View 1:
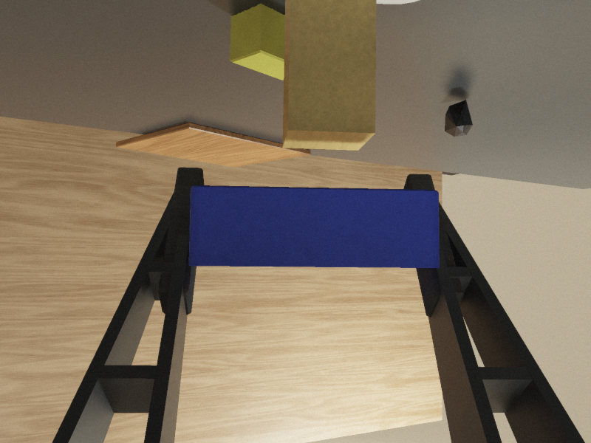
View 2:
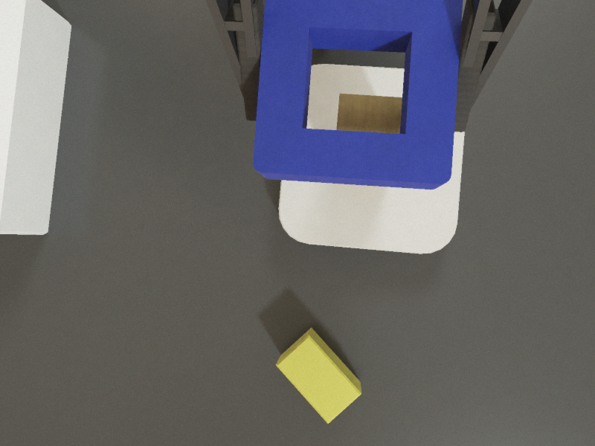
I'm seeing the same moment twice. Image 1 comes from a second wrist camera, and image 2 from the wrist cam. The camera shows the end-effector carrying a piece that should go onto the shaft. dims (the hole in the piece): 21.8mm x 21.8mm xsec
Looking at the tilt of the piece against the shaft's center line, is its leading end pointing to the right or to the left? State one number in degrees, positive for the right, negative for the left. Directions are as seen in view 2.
0
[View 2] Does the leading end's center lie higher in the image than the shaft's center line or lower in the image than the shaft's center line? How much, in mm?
Higher, 5.1 mm
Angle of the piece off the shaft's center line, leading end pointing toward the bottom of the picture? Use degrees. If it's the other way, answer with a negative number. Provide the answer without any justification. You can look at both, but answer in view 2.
0
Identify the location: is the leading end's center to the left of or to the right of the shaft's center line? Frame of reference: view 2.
Left
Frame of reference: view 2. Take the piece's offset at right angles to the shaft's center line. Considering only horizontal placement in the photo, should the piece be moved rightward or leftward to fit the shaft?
It should be moved rightward.
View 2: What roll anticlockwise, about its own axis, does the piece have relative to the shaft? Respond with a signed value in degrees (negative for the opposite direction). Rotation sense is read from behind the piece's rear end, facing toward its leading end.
1
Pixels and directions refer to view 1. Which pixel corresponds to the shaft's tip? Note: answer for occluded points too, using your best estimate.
(325, 141)
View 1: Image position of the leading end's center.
(306, 201)
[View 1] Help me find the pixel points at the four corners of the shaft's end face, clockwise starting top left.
(287, 130), (375, 133), (358, 150), (282, 147)
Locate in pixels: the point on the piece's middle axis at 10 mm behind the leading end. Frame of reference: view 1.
(305, 250)
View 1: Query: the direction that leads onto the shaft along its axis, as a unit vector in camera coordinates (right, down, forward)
[0.02, -1.00, 0.07]
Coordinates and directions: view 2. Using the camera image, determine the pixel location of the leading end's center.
(355, 96)
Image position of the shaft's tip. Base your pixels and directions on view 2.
(370, 128)
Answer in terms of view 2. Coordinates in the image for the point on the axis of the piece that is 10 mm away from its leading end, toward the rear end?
(356, 84)
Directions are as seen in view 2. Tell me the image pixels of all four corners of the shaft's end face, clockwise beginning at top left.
(339, 93), (407, 97), (401, 164), (333, 159)
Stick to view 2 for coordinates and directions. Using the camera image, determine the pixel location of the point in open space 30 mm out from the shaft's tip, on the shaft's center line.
(376, 99)
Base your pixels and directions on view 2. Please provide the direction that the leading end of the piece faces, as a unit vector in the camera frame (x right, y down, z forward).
[0.08, 0.04, 1.00]
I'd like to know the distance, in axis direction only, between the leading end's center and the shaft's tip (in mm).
13.5 mm
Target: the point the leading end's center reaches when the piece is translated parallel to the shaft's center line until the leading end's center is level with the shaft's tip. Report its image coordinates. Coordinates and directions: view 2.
(354, 109)
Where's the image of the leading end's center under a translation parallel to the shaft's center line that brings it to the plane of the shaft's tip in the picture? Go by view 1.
(307, 135)
